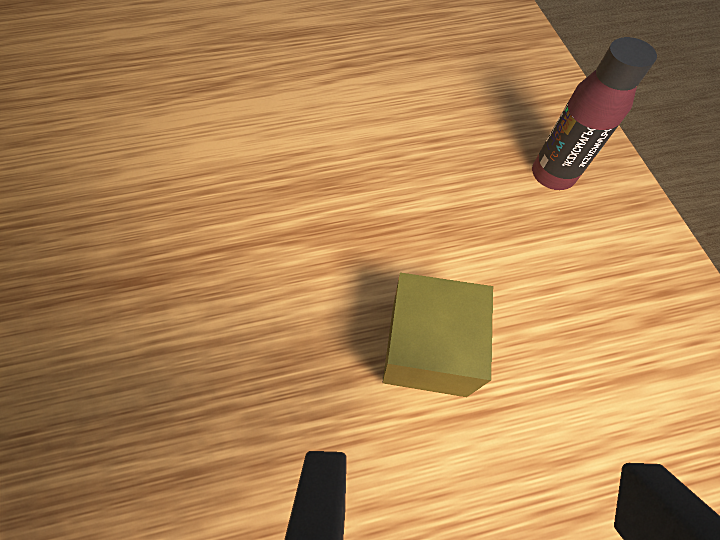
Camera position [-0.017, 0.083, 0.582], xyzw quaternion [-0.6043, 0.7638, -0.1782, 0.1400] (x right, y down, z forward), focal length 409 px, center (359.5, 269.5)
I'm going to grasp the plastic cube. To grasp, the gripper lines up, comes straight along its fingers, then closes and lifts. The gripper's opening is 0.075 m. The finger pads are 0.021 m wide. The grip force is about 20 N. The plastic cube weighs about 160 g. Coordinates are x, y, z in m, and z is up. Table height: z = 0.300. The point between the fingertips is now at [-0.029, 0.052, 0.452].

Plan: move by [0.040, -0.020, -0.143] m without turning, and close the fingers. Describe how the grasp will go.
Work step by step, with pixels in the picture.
Open fingertips: [370, 401] and [487, 405]
Their height above the table: 0.009 m
Way in: clear.
The fingers overlap it by 0.003 m from their tips.
They only catch its edge, so the first finger pushes it aside.
Answer: A finger catches its edge, and pushes it aside.

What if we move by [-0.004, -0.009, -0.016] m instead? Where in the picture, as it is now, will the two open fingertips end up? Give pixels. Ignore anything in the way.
[379, 488] and [620, 497]
